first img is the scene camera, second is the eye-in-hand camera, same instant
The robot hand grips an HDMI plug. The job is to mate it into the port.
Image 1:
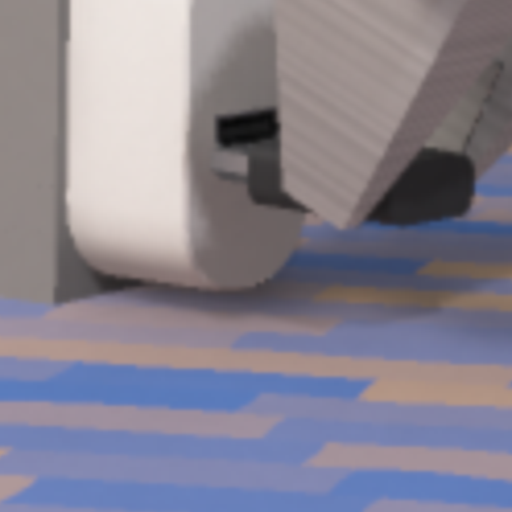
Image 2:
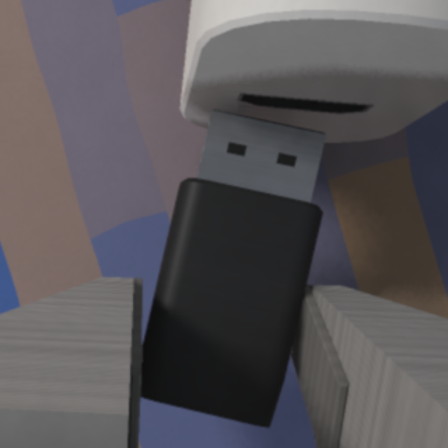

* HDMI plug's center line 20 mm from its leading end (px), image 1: [346, 176]
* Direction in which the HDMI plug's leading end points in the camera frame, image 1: [-0.80, -0.06, 0.60]
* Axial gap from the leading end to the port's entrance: 0.0019 m
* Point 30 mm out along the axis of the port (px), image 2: [275, 353]
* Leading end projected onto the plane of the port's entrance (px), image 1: [233, 158]
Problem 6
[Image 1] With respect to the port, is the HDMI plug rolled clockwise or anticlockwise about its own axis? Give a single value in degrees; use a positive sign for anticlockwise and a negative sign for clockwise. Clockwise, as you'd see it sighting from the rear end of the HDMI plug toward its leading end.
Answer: 0
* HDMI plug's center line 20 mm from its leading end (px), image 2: [230, 280]
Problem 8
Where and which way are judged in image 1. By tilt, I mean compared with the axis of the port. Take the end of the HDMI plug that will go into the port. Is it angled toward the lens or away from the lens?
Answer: Away from the lens
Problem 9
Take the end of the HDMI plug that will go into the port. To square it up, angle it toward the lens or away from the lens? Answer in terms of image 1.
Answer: Toward the lens
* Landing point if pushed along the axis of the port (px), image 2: [268, 108]
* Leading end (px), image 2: [266, 124]
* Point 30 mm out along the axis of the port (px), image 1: [419, 150]
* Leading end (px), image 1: [244, 159]
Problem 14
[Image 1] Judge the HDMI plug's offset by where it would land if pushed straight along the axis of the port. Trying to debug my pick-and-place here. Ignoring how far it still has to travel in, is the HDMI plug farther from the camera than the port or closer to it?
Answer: Closer
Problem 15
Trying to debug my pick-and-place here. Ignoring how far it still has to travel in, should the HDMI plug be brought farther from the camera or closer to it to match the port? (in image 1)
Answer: Farther
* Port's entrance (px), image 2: [302, 104]
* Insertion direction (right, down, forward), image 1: [-0.87, -0.06, 0.50]
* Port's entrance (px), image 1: [249, 130]
